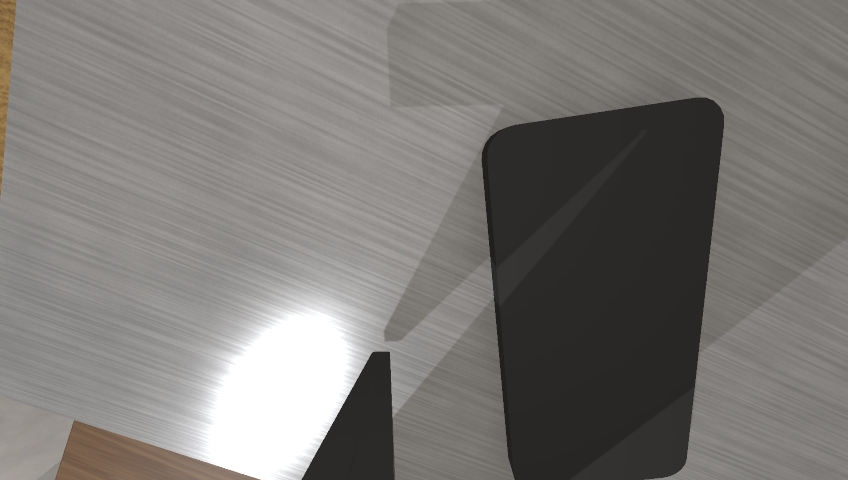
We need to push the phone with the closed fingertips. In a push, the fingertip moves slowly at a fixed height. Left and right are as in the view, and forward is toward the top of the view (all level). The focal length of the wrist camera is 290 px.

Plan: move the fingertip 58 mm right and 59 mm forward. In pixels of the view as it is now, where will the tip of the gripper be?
(532, 214)

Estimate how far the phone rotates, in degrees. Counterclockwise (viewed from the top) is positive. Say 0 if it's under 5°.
-13

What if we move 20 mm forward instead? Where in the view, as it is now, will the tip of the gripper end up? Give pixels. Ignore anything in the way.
(379, 312)
